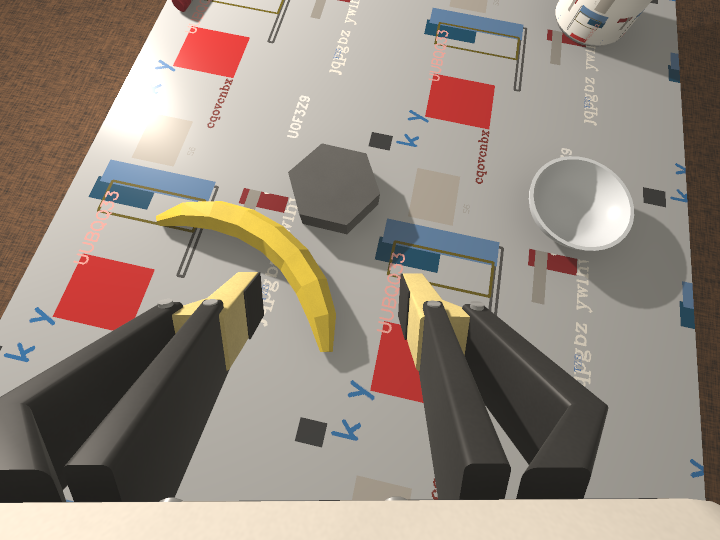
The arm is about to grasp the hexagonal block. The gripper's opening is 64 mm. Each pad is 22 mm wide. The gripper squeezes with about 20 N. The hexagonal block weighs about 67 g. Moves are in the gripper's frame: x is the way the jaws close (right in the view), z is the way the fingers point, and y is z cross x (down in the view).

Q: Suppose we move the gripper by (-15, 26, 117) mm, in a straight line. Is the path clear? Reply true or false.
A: false

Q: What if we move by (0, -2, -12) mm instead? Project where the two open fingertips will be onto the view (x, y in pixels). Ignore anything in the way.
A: (254, 301) and (403, 302)

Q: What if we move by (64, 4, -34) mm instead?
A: (410, 339) and (577, 340)

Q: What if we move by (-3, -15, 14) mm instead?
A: (260, 254) and (391, 255)

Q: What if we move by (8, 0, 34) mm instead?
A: (293, 269) and (405, 270)

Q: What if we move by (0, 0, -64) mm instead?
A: (202, 385) and (428, 385)

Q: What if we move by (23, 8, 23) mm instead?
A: (316, 290) and (433, 291)

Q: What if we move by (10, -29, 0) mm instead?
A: (280, 232) and (425, 234)

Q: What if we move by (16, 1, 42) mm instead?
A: (308, 268) and (416, 269)
